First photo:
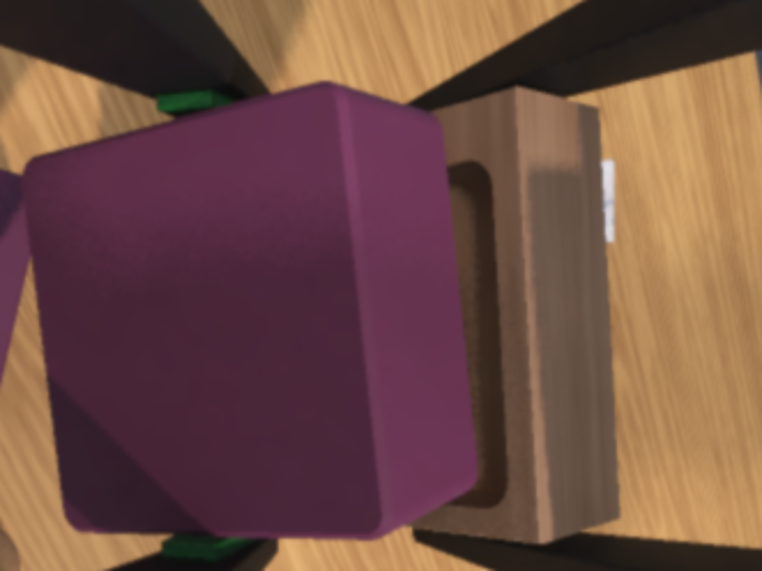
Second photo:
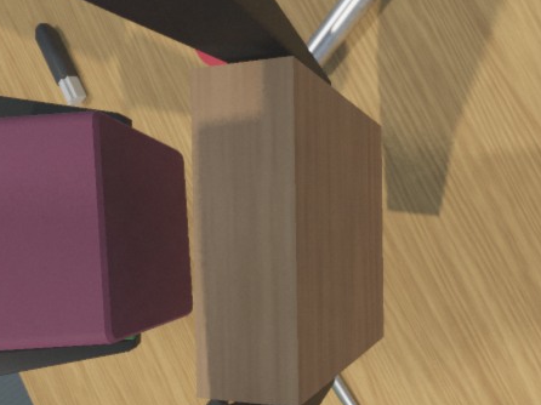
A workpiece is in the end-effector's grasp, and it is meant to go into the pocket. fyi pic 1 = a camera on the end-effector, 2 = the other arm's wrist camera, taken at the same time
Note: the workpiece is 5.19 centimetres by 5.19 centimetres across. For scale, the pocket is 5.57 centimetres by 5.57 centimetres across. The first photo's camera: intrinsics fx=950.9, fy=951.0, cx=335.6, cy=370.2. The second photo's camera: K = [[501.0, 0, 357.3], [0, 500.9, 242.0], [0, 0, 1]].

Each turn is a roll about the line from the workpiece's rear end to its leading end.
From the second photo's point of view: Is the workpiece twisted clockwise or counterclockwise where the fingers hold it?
clockwise

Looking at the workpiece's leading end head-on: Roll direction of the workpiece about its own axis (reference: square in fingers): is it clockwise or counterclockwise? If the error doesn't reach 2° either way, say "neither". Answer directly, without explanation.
clockwise
